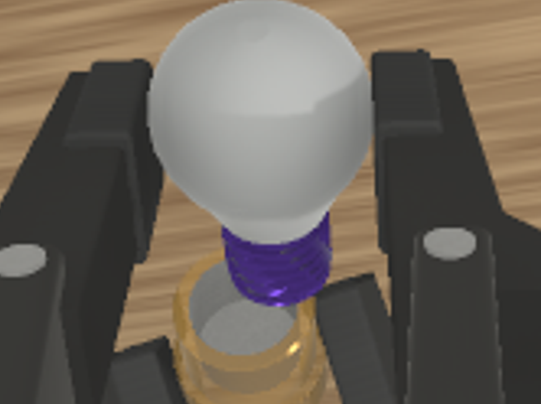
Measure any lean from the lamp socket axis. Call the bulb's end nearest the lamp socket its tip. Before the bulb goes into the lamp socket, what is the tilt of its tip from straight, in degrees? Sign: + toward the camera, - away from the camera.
+10°
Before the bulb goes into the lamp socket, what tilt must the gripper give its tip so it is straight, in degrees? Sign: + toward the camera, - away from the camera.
-10°
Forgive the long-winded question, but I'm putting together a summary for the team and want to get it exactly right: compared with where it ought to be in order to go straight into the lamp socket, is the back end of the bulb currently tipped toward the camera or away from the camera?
Away
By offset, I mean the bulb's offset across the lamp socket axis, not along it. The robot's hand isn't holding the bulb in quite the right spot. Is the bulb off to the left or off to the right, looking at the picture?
It's off to the right.
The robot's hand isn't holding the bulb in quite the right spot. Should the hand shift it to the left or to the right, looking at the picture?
It should shift it to the left.
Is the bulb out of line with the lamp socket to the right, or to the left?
right
